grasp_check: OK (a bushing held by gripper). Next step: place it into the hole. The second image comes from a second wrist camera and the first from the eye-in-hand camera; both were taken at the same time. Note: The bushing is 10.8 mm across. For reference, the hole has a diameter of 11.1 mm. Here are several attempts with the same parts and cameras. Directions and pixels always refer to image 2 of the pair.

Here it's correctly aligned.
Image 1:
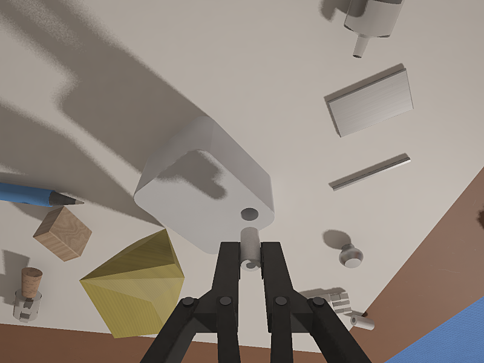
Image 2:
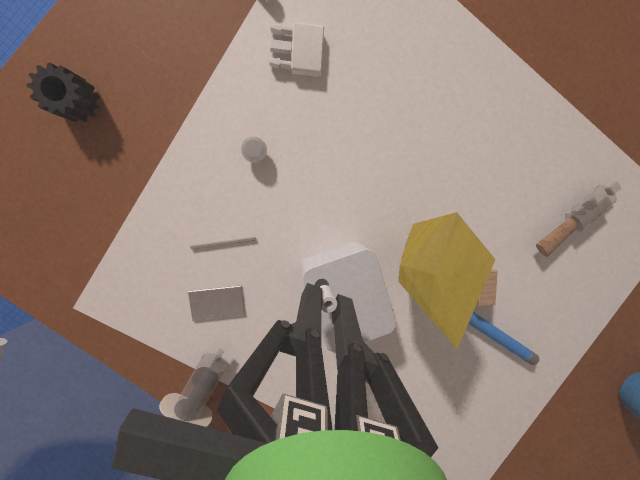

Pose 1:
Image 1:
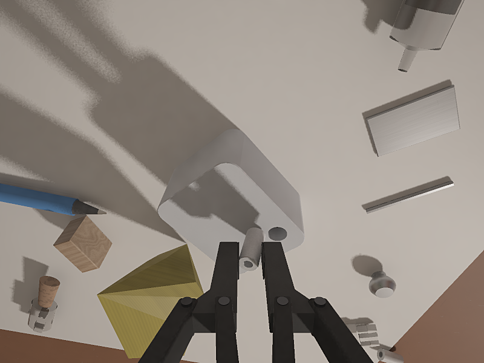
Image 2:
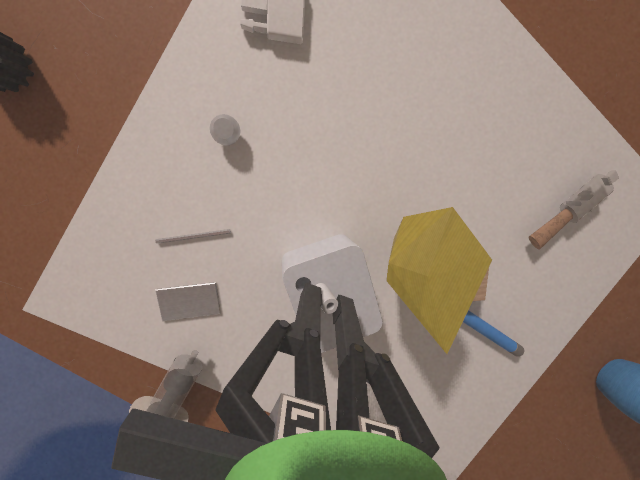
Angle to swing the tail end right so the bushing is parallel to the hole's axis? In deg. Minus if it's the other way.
-7
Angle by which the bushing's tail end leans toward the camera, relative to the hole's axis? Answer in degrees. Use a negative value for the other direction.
-6
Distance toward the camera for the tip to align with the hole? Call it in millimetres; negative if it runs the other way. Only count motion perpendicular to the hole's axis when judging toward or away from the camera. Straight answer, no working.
7.3
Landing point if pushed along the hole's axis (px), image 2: (319, 289)

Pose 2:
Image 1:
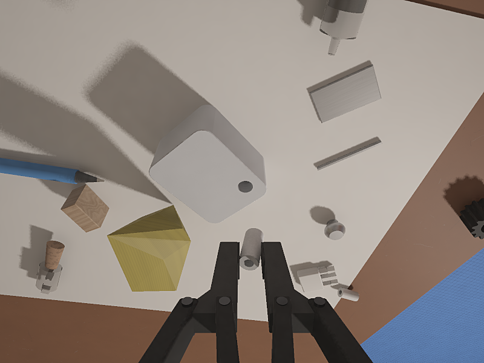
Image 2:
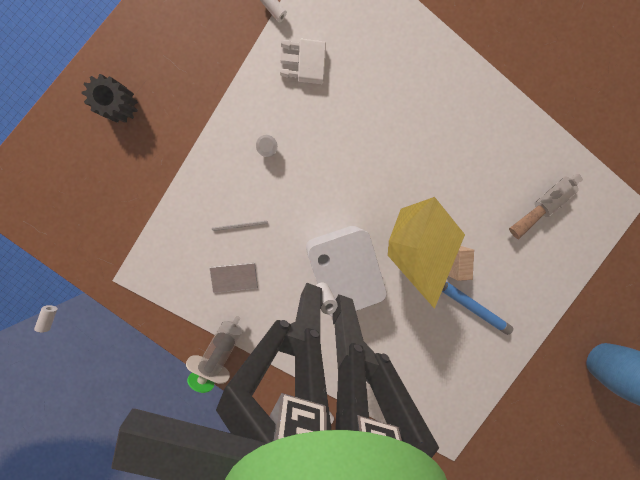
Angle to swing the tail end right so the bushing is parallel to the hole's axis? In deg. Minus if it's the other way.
-6
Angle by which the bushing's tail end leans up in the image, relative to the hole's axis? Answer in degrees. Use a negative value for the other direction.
-10
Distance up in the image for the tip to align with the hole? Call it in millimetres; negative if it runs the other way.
7.7
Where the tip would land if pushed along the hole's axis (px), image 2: (314, 268)

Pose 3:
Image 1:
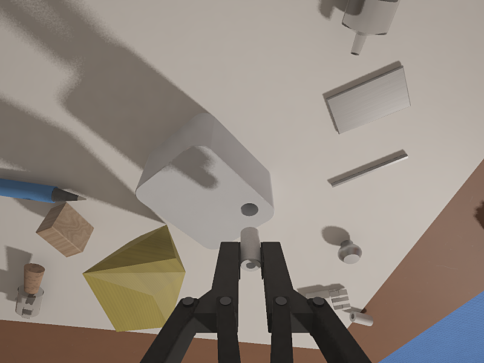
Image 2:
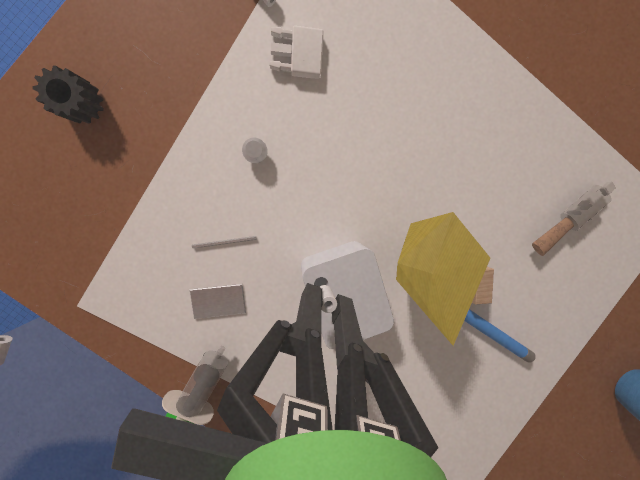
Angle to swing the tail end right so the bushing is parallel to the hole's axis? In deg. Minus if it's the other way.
0
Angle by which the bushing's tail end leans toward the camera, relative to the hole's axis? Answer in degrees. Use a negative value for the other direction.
0
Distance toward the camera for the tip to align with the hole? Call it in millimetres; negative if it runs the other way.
0.0
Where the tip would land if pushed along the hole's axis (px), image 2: (321, 284)
